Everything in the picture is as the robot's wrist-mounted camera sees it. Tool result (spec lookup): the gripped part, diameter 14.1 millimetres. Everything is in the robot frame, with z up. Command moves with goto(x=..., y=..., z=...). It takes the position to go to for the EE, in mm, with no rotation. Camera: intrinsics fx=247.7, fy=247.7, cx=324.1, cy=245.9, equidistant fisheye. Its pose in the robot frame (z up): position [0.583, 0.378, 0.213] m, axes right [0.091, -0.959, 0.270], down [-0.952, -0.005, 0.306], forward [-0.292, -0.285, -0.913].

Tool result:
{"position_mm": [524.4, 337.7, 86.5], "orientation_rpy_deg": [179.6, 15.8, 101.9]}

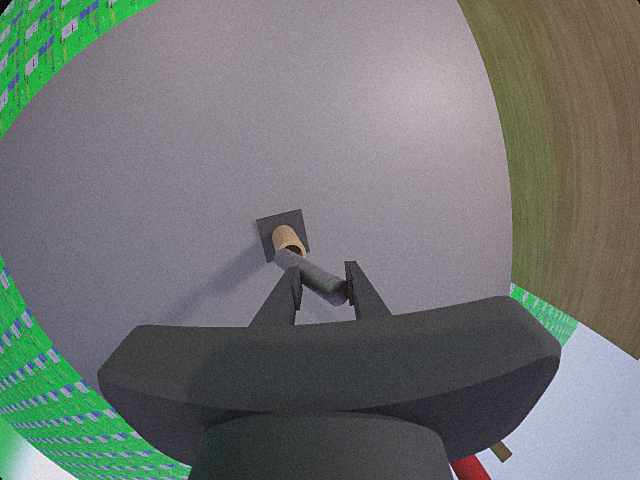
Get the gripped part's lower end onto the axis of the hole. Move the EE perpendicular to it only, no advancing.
goto(x=521.8, y=329.3, z=86.5)
